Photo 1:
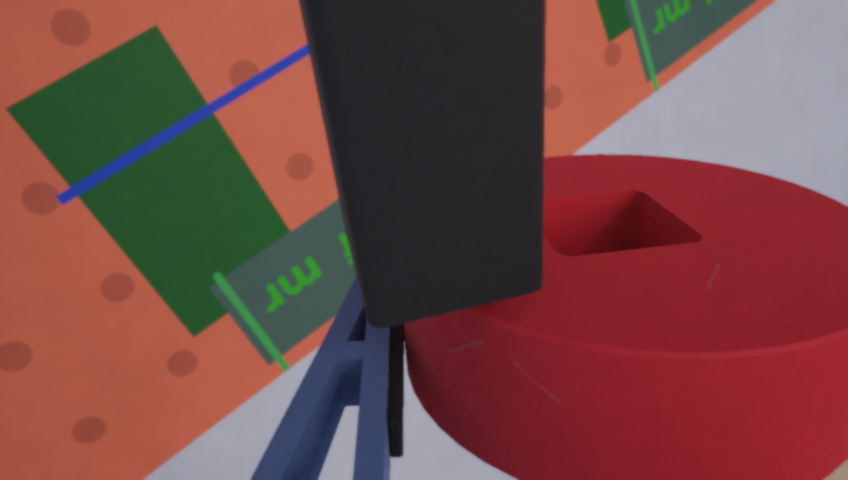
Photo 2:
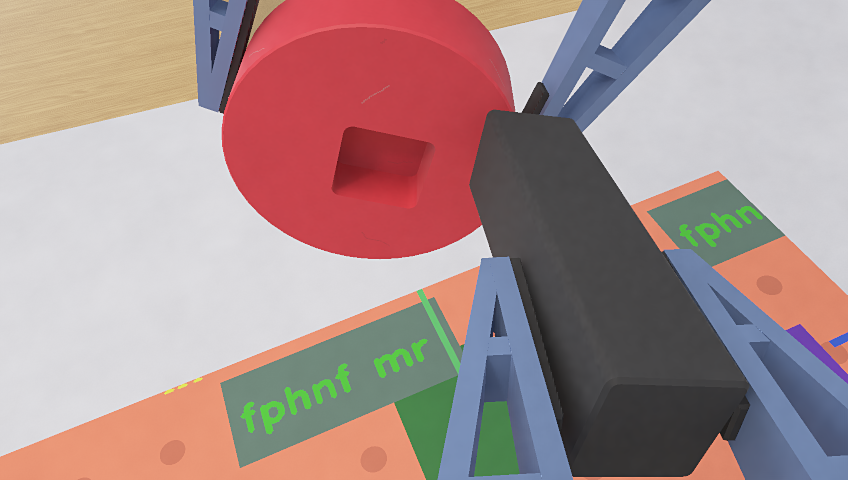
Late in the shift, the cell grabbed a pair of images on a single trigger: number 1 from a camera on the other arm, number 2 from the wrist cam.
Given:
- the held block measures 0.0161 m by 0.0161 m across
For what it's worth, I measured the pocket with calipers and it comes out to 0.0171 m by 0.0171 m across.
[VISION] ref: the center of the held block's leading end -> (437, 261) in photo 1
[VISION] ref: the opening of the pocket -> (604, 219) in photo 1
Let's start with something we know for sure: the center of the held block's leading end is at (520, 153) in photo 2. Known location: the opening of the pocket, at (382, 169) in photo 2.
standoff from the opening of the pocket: 3.4 mm
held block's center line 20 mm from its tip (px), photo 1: (417, 64)

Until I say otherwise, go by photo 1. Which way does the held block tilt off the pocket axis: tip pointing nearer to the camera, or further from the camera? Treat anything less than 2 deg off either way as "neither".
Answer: further

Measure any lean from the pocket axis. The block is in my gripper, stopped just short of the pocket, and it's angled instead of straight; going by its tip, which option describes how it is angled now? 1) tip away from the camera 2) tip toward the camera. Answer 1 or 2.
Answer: 1

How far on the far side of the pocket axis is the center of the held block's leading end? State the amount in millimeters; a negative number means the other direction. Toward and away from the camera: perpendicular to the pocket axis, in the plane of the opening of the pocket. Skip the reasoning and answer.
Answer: -19.0

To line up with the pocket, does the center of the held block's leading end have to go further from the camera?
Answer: yes
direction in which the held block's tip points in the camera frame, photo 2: [-0.12, -0.59, 0.80]
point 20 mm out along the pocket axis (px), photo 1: (616, 50)
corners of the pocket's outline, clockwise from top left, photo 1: (516, 202), (640, 189), (709, 240), (561, 257)
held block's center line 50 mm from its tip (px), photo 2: (619, 361)
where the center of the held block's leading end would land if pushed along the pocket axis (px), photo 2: (518, 142)
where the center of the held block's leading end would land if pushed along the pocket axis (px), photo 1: (439, 291)

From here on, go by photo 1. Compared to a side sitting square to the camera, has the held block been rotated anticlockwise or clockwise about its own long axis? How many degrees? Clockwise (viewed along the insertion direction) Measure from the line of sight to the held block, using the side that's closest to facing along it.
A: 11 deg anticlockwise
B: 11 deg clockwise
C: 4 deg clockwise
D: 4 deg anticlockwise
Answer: A
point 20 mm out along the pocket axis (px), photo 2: (376, 247)

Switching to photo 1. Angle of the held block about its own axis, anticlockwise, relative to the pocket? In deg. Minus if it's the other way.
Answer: 4

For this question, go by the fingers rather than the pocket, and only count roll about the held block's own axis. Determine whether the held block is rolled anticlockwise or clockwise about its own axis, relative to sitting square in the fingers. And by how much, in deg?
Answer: clockwise, 11 deg
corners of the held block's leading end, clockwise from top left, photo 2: (489, 110), (572, 120), (548, 193), (470, 186)
